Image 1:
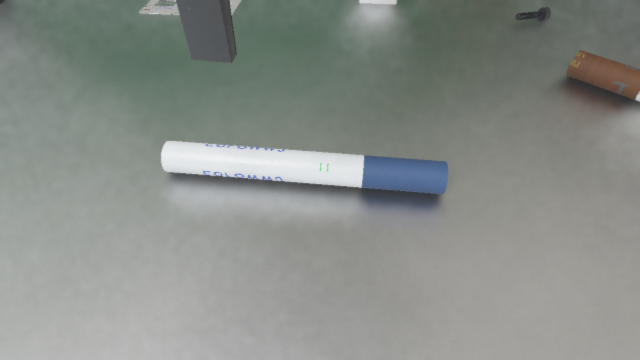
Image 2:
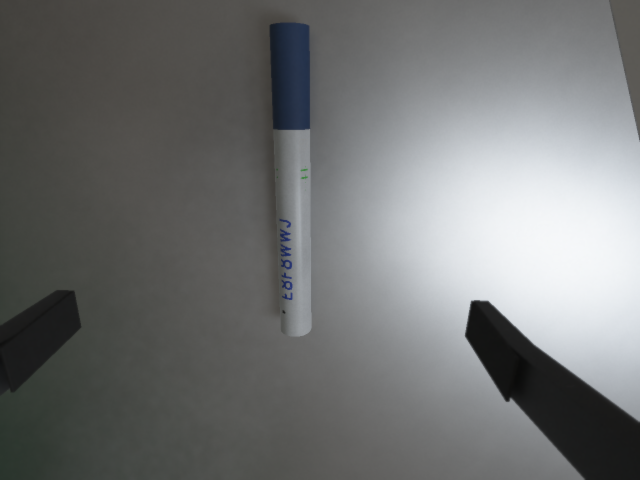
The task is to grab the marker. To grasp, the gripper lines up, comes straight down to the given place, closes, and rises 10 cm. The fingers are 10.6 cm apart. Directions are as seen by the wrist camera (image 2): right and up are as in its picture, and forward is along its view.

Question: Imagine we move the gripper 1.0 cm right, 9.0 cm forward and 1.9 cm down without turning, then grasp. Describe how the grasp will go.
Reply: It slips out as the fingers close.
